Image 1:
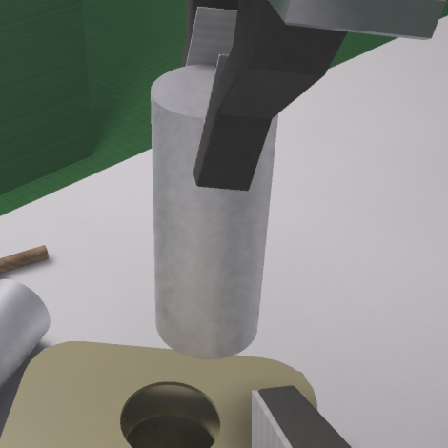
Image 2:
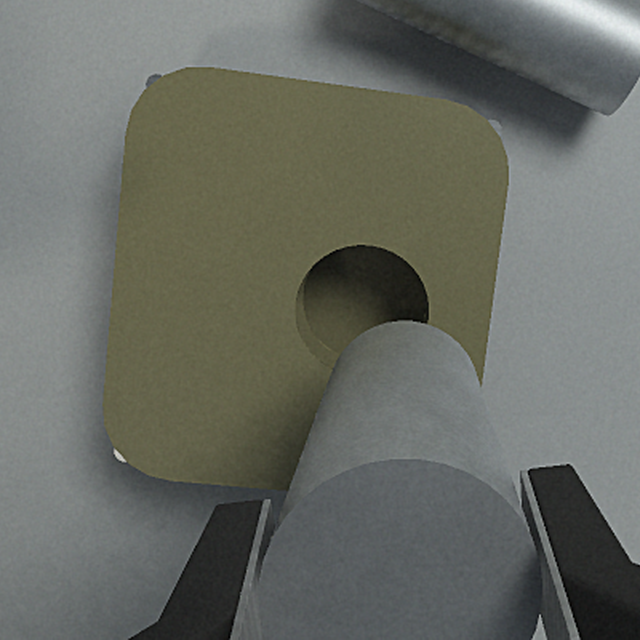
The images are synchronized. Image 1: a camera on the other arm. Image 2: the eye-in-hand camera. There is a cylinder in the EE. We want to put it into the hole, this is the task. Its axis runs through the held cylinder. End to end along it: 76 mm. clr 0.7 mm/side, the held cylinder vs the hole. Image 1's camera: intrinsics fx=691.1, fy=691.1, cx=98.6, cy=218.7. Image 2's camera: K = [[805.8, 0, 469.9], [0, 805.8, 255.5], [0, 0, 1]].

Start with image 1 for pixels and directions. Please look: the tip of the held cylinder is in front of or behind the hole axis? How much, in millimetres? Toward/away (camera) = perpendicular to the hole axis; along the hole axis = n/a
behind, 10.0 mm

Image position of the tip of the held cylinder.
(206, 322)

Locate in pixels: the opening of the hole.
(169, 419)

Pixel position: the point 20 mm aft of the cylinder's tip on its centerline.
(208, 270)

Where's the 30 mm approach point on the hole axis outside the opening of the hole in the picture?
(169, 352)

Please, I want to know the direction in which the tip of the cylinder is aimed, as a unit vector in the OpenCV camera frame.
[0.06, 0.81, 0.58]

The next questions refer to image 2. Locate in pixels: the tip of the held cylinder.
(404, 395)

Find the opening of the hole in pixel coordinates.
(362, 311)

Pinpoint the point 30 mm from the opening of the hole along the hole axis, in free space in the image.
(356, 338)

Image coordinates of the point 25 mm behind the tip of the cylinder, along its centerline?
(403, 437)

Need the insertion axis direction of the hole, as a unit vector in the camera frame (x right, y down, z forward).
[-0.09, -0.11, 0.99]

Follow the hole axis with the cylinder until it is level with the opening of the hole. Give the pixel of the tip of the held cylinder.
(402, 356)

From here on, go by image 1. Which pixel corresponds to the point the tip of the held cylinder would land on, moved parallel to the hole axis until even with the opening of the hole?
(203, 396)
